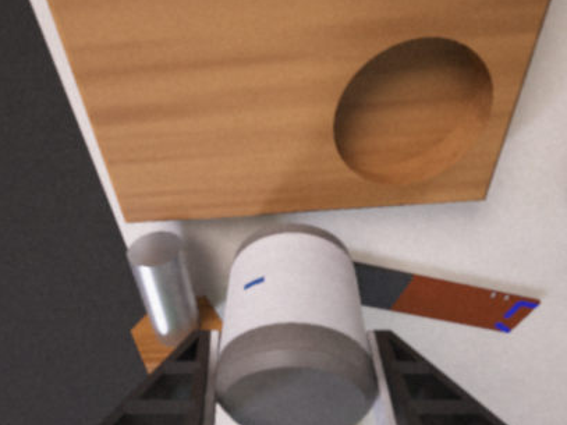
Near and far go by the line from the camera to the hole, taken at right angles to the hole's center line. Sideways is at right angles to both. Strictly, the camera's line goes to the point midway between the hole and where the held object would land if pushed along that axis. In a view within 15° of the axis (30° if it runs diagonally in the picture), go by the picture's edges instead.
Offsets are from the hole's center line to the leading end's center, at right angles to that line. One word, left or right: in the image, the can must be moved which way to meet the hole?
right

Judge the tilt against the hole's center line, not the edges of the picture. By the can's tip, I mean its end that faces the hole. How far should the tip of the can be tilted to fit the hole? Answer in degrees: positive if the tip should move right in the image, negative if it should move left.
-3°

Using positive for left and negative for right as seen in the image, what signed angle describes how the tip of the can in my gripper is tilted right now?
-3°

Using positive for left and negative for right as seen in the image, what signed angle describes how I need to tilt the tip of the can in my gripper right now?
3°

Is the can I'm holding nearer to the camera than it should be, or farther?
It's farther than it should be.
